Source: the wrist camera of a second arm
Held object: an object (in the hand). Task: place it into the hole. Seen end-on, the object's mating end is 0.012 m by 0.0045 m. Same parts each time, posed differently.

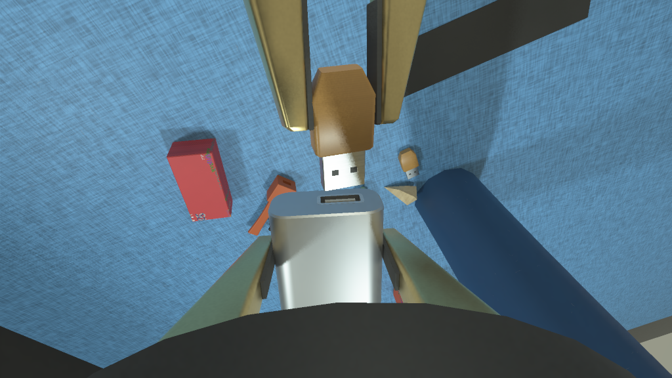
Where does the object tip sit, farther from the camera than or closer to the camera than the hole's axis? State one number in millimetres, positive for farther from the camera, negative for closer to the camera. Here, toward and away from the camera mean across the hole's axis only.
-5.0

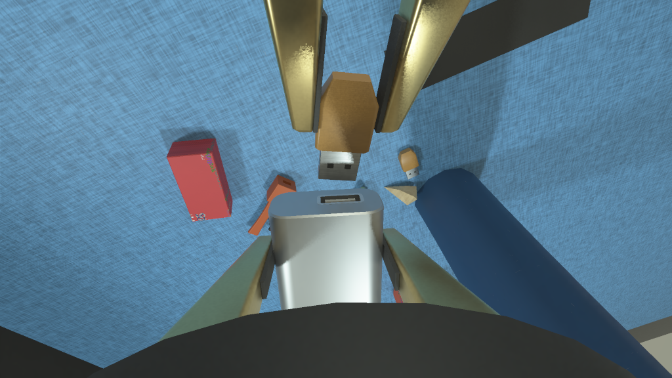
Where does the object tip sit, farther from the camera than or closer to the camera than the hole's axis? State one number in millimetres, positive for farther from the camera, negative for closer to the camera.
4.2
